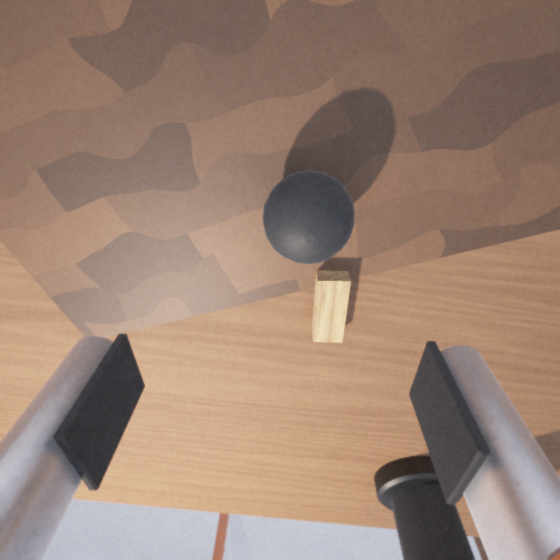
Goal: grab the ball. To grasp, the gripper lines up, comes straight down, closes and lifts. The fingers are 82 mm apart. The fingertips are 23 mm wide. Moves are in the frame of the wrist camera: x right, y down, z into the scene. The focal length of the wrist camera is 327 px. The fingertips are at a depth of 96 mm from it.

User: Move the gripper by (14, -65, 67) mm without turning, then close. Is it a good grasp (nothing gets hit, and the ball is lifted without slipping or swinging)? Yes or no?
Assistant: Yes
